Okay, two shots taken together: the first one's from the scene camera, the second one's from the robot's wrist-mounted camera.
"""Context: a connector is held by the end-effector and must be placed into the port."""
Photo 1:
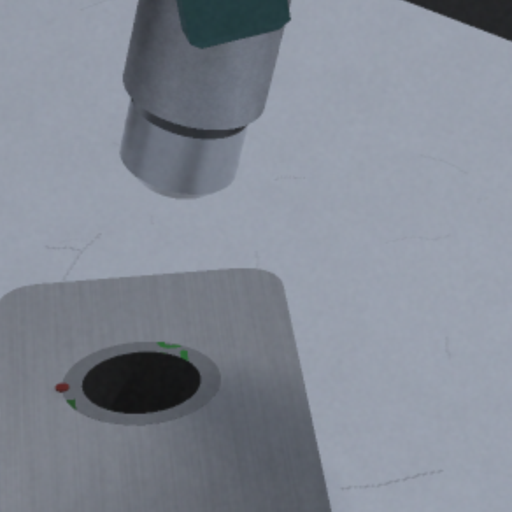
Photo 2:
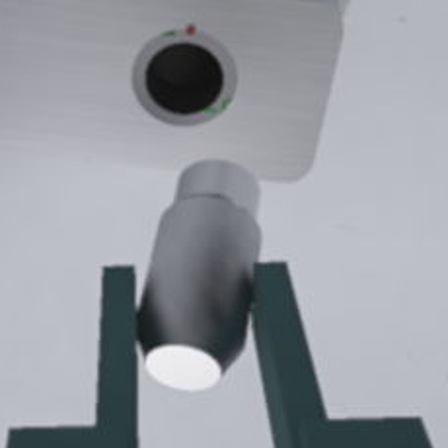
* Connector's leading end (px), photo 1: (174, 175)
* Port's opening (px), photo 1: (141, 382)
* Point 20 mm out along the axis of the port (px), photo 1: (132, 259)
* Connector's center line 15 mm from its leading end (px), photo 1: (195, 84)
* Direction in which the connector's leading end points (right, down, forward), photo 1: [-0.19, 0.76, 0.62]
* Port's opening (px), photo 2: (184, 79)
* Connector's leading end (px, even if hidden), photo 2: (220, 181)
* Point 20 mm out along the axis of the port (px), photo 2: (181, 125)
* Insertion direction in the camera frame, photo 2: [0.05, -0.63, 0.78]
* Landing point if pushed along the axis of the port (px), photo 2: (220, 112)
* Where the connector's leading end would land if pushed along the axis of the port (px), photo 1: (185, 347)

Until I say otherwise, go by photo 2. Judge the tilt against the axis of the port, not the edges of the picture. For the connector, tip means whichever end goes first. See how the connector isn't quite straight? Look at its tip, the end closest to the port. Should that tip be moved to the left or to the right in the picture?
Left

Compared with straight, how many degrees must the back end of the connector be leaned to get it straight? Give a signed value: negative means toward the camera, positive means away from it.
-13.0°

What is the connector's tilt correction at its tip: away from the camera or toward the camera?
The tip needs 13.0° away from the camera.

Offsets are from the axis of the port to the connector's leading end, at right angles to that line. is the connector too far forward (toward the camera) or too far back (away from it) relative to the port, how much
too far back, 8 mm

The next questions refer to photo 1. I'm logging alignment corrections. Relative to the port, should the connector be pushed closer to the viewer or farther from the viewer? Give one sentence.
It should be pushed closer to the viewer.

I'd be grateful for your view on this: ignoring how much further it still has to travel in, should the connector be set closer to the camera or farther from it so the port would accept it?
closer

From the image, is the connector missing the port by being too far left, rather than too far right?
No

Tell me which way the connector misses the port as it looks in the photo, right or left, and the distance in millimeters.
Right, 7 millimeters
